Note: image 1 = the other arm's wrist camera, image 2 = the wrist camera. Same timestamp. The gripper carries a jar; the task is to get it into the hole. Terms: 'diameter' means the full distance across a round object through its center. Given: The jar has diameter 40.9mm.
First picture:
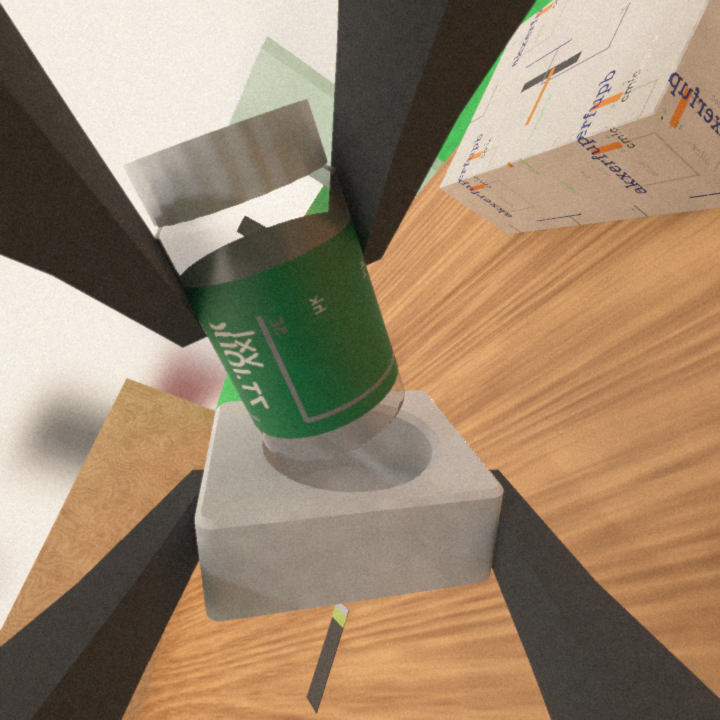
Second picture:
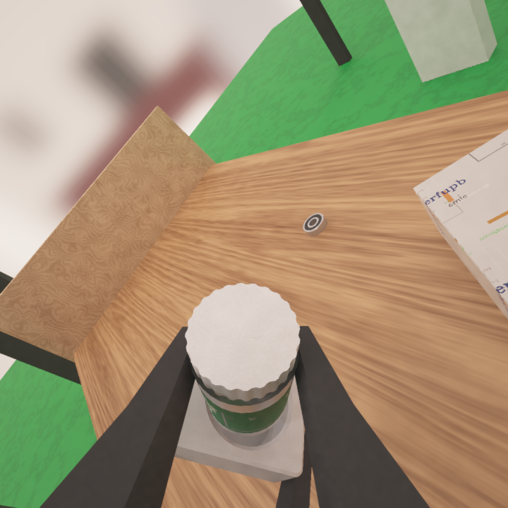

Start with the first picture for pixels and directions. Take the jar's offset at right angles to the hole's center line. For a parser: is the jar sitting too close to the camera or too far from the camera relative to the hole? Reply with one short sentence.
It is too close to the camera.
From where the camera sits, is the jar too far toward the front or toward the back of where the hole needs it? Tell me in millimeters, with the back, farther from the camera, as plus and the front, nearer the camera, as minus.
-2.4 mm
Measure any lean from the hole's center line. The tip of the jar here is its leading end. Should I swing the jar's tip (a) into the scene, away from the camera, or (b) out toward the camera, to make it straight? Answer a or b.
b
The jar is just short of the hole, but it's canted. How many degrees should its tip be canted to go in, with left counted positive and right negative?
+19.1°
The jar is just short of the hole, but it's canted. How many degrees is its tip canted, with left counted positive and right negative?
-19.1°
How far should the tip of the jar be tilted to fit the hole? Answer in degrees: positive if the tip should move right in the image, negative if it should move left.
-19.1°
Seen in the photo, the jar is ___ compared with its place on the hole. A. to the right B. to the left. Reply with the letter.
B
